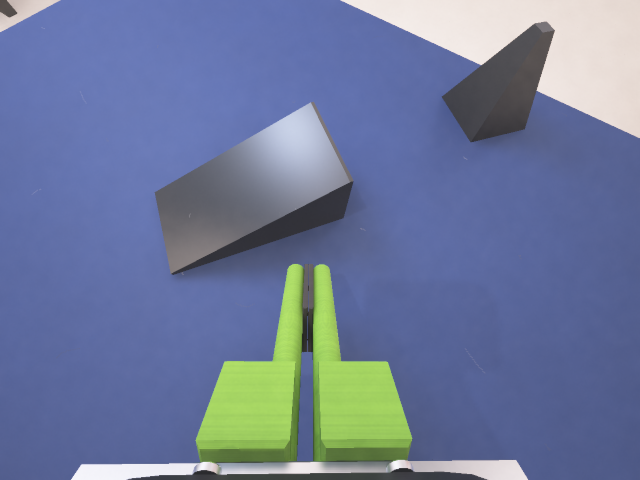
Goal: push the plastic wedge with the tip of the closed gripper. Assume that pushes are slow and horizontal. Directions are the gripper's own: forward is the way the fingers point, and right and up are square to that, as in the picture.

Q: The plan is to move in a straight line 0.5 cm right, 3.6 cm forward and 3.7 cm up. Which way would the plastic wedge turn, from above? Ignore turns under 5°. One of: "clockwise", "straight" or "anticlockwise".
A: anticlockwise

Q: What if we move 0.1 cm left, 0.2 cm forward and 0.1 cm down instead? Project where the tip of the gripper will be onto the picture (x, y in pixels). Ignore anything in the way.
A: [307, 282]

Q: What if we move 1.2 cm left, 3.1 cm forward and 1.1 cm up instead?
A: [289, 237]

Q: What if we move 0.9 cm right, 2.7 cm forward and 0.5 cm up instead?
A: [323, 251]
